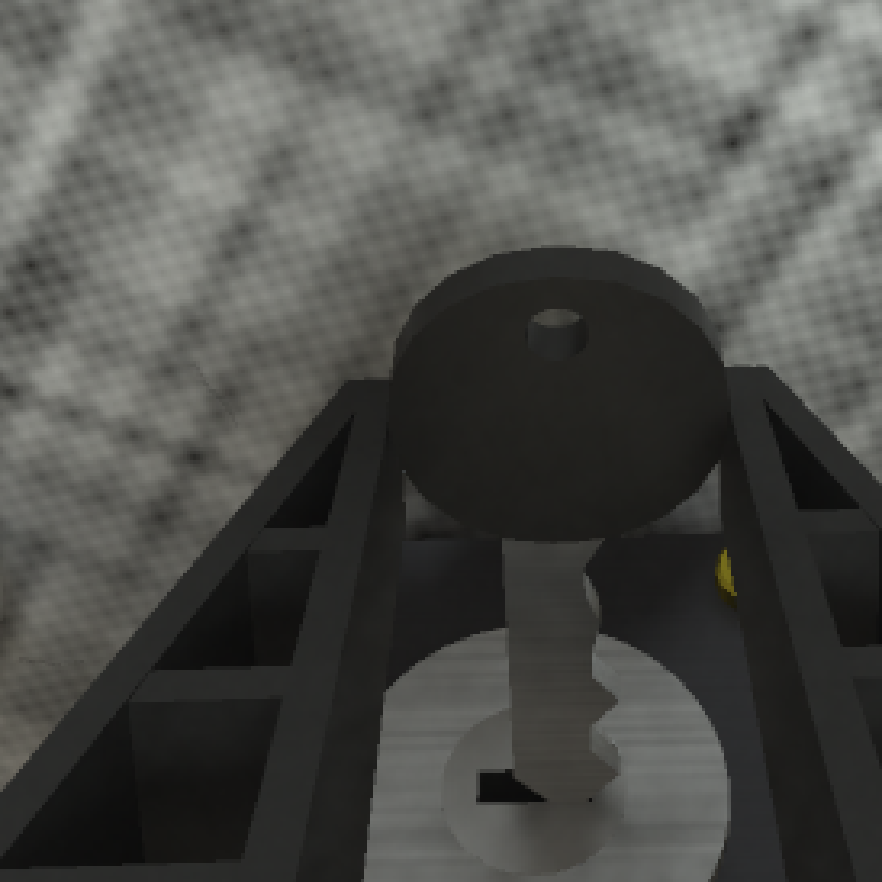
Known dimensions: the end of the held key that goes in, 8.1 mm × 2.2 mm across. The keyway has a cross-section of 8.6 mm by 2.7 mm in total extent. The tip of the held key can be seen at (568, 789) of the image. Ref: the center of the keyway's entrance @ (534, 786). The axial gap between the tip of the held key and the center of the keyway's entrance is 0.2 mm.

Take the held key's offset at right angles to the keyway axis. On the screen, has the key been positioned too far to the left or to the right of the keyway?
It has been positioned too far to the right.

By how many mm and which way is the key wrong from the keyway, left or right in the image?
3 mm right

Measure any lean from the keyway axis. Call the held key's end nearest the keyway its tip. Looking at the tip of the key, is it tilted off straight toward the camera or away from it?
Toward

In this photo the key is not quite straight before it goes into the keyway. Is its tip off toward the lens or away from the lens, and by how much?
Toward the lens, 2.5°

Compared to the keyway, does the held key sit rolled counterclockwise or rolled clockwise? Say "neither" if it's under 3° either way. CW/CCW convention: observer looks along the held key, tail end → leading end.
neither

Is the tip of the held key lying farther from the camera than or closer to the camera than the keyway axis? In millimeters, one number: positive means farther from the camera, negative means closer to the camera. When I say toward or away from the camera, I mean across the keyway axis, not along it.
-1

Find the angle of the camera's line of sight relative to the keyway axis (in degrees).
34.7°

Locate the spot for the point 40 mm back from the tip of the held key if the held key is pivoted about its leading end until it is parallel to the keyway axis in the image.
(556, 390)

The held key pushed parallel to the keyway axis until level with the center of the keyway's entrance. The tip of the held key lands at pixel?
(568, 791)

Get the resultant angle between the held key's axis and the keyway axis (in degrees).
2.5°
